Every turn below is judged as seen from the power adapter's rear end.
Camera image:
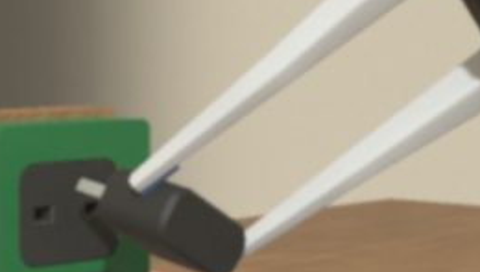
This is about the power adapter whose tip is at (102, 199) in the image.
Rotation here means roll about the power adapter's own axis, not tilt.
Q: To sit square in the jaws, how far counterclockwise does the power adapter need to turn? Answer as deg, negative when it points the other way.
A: -9
